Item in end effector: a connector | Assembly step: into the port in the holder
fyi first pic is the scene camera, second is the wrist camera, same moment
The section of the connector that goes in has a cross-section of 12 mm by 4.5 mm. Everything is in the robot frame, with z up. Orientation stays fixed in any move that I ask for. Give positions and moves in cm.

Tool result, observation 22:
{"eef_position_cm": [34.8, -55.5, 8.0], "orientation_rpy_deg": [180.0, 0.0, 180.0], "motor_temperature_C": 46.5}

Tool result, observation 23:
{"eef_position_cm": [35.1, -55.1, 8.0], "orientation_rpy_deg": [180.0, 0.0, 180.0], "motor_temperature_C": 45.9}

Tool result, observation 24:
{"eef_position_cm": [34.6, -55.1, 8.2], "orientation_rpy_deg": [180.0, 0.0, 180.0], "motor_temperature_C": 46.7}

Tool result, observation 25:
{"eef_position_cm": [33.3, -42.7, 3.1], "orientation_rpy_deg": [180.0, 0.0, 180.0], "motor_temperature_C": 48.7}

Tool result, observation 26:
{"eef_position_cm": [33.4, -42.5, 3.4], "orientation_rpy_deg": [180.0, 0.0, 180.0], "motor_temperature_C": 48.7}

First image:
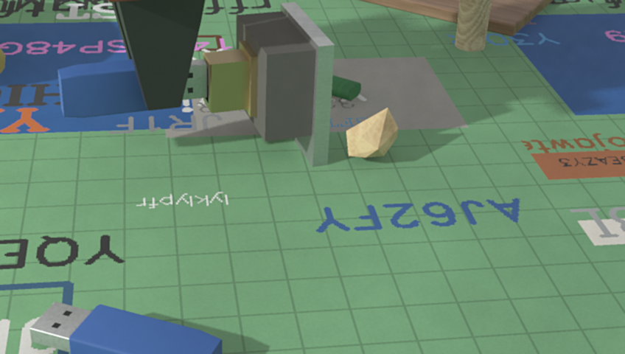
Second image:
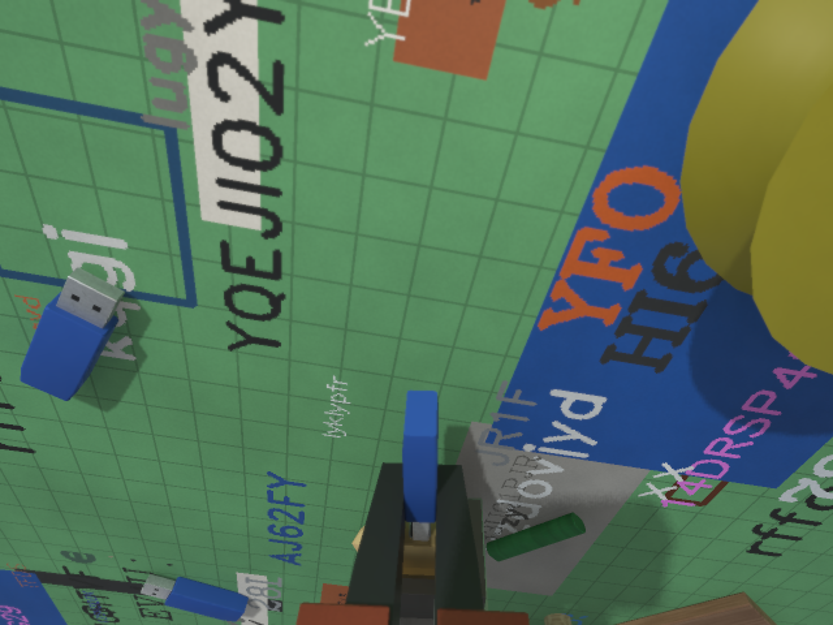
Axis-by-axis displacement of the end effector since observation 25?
[0.1, 0.2, 0.3]
